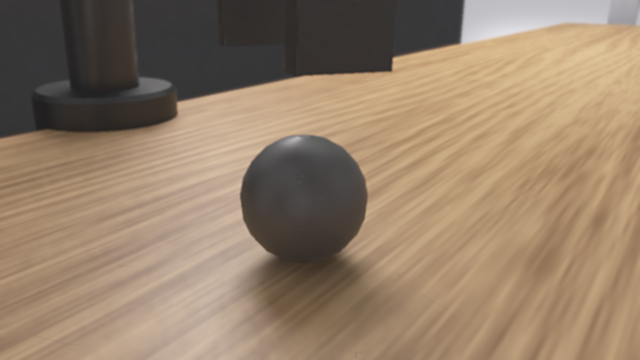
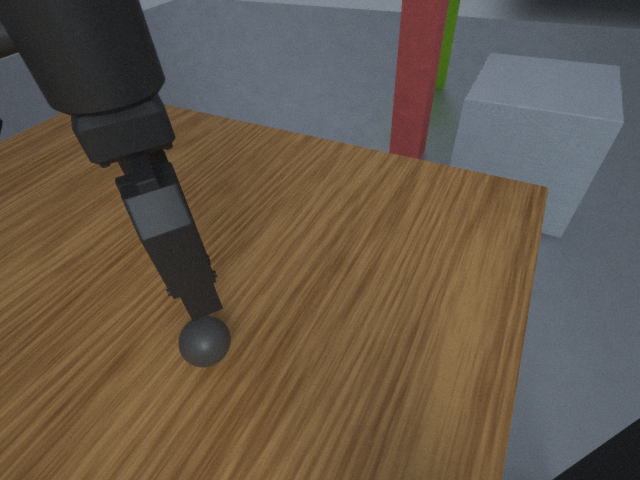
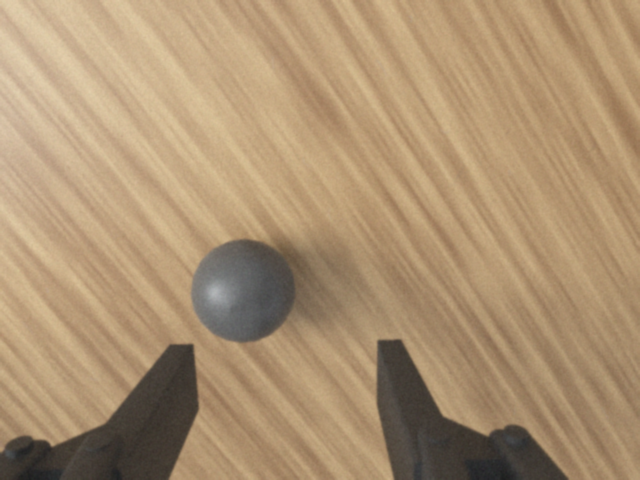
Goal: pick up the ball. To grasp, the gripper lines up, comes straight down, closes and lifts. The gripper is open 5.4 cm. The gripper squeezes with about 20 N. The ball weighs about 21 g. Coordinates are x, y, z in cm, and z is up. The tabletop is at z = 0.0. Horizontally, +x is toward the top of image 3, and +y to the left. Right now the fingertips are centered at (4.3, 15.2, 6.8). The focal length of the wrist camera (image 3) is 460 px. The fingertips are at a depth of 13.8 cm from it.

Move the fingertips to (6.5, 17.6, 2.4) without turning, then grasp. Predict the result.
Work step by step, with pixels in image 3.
Open fingertips: (159, 269) and (301, 266)
Their height above the table: 2.4 cm
Way in: clear.
The fingers overlap it by 1.7 cm from their tips.
Width at the pads: 3.9 cm
Once gripped, the pads press on it about 10° from head-on.
Weight: about 21 g
Center of mass: (244, 290), 0.9 cm horizontally from the middle of where it's gripped
The pads can hold that.
Answer: It's held firmly, and lifts cleanly.

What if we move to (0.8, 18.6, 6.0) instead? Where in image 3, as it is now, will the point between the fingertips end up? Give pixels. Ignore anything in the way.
(188, 462)

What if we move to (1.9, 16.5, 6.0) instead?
(250, 432)

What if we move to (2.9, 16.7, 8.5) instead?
(230, 455)

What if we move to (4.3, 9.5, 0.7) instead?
(428, 303)

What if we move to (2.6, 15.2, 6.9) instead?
(287, 428)

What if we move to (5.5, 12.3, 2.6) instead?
(370, 293)

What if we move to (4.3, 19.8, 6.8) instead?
(134, 376)

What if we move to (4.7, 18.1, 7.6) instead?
(183, 379)
